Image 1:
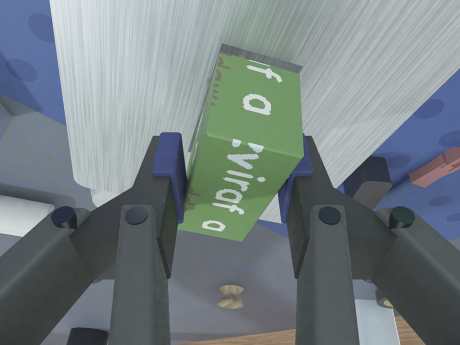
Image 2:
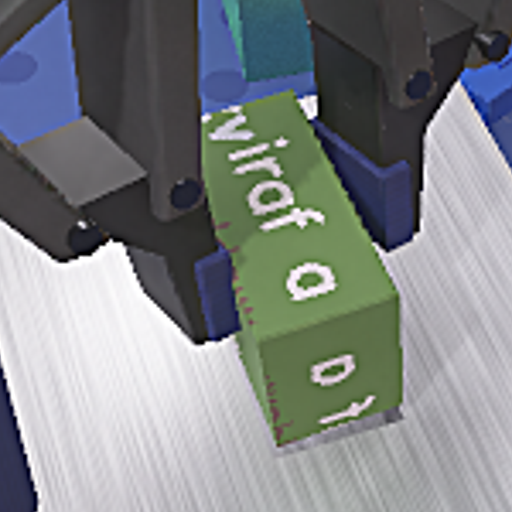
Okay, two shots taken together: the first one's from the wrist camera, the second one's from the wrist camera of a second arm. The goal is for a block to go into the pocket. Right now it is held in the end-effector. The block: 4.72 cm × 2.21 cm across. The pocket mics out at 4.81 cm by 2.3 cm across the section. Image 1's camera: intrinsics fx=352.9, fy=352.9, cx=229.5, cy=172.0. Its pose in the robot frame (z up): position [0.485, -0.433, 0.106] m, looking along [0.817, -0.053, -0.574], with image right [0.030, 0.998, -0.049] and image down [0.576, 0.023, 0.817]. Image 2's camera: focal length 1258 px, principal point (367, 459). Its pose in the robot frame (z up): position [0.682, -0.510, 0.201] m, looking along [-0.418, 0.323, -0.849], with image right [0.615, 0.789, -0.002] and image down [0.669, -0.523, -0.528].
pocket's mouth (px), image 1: (236, 115)
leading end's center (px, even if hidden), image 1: (236, 121)
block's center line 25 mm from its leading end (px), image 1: (229, 187)
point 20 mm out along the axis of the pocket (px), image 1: (234, 165)
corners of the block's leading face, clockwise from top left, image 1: (221, 52), (297, 73), (246, 169), (190, 157)
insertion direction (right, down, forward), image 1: [0.05, -0.82, 0.57]
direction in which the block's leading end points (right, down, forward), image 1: [0.08, -0.81, 0.59]
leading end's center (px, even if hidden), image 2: (293, 321)
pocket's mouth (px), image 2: (294, 330)
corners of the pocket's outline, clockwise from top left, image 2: (193, 249), (312, 217), (404, 419), (273, 459)
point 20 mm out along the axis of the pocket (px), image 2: (287, 254)
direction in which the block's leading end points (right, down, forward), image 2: [0.04, 0.52, 0.85]
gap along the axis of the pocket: 2.6 mm
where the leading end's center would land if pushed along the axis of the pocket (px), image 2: (294, 331)
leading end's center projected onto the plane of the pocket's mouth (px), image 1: (236, 115)
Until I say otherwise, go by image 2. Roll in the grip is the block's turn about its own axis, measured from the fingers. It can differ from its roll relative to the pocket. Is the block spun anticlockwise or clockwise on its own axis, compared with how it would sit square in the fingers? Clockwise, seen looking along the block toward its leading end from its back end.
clockwise
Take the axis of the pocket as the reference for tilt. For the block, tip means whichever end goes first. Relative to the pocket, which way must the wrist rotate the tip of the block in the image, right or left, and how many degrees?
Left, 2 degrees
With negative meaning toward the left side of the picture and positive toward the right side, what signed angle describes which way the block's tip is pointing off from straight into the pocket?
+2°
